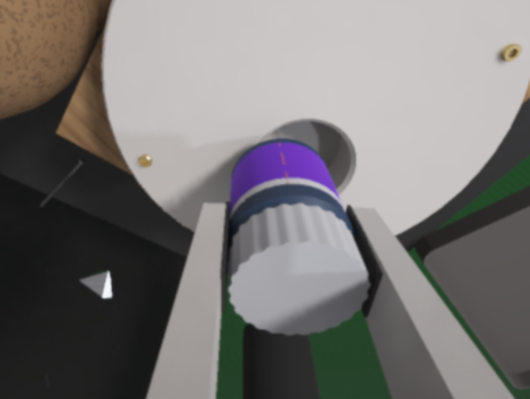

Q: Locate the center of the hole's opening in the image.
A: [302, 167]

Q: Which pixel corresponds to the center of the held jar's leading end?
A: [278, 178]

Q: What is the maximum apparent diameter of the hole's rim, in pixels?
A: 99

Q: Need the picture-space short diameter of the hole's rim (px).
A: 82

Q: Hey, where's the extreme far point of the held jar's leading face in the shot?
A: [286, 209]

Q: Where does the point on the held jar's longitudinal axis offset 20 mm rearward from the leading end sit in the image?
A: [284, 215]

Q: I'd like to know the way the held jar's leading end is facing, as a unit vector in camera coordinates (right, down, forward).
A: [0.03, -0.50, 0.86]

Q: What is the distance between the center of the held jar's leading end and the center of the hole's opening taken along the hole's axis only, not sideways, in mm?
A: 1.9

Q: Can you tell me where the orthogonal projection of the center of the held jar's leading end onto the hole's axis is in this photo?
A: [303, 170]

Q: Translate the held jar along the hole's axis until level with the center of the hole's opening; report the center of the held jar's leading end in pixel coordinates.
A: [277, 175]

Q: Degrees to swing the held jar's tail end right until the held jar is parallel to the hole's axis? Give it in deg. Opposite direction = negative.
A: 0

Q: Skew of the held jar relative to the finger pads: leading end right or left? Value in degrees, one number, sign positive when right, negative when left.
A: 0

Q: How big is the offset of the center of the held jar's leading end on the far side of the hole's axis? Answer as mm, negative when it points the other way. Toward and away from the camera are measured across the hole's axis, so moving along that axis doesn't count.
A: 0.6
